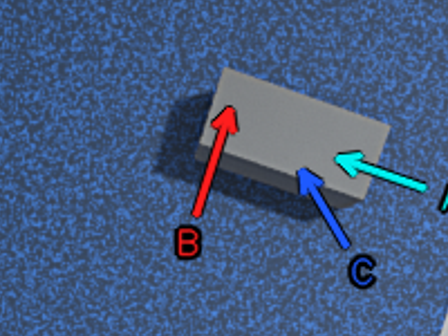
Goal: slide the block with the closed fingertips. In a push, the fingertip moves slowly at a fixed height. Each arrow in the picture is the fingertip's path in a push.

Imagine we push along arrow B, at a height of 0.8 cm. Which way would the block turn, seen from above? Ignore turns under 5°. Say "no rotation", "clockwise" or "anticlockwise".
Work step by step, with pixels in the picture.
The push goes from [196, 214] to [229, 110].
In the picture, it goes mostly up.
The center of mass is at [287, 143]. Projected to the push's height, it's at [284, 146].
The push's line passes left of the center of mass.
Pushing up, left of the center of mass, turns it clockwise.
Answer: clockwise
